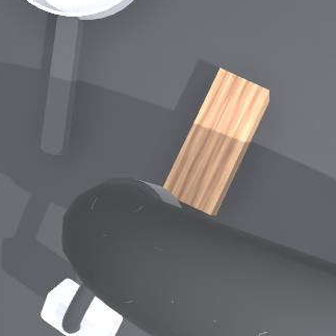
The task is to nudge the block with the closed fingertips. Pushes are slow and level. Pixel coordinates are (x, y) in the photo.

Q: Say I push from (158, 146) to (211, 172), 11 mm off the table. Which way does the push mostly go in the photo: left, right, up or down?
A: right

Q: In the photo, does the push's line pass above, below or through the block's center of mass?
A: Below it

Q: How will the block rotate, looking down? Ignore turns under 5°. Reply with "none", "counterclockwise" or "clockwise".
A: counterclockwise
